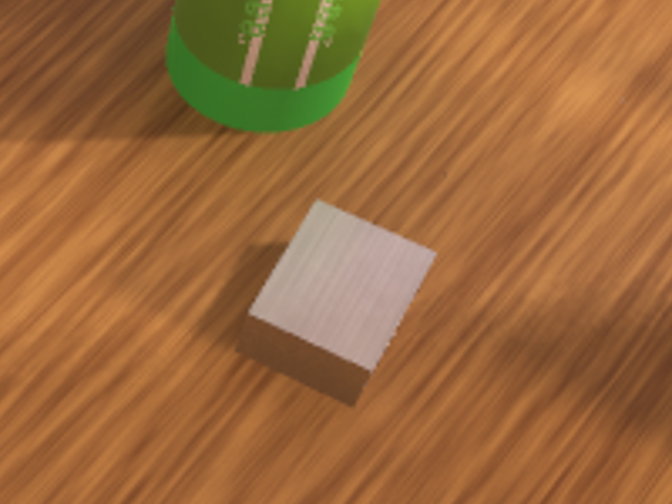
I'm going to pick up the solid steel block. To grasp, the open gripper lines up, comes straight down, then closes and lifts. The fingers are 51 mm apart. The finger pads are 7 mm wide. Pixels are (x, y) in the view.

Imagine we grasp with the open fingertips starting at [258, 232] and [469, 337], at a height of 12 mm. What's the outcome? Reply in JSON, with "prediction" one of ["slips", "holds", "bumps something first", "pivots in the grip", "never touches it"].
{"prediction": "holds"}
